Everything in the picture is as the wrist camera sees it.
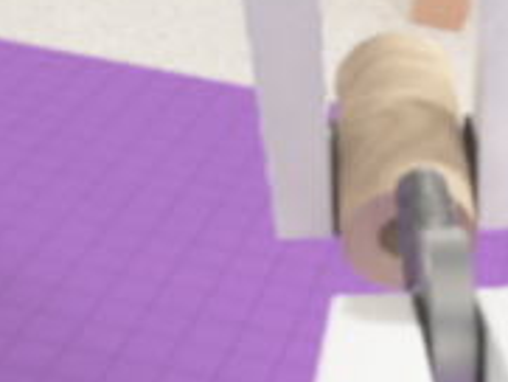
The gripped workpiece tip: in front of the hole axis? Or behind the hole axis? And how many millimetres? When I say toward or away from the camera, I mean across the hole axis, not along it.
in front, 12 mm
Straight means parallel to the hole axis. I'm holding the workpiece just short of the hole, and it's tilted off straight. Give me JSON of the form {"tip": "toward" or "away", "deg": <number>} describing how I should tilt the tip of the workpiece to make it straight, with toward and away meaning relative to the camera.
{"tip": "toward", "deg": 16}
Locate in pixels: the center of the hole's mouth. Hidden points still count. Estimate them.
(408, 240)
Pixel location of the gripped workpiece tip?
(421, 190)
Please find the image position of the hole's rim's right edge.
(438, 237)
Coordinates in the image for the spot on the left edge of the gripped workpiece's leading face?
(394, 193)
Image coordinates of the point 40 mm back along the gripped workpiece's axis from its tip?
(443, 336)
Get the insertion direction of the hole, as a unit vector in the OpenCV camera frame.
[-0.04, -0.80, 0.60]
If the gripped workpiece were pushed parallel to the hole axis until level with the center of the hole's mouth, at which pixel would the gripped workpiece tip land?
(419, 176)
